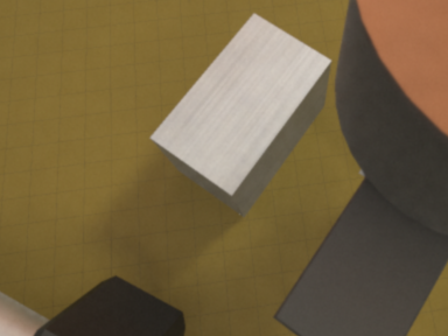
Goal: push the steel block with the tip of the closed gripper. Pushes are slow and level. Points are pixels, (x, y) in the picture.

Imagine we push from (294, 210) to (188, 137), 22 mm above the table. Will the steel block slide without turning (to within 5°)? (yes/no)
no
